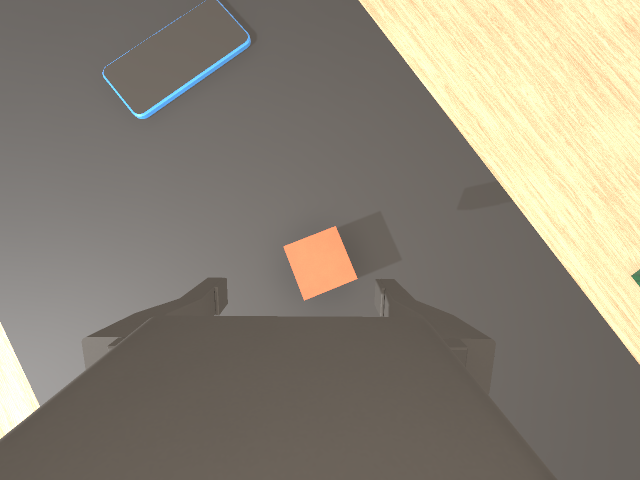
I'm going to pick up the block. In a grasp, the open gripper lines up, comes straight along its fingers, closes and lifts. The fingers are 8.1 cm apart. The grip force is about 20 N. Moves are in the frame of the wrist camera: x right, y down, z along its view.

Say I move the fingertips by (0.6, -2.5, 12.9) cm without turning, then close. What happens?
It's held firmly, and lifts cleanly.
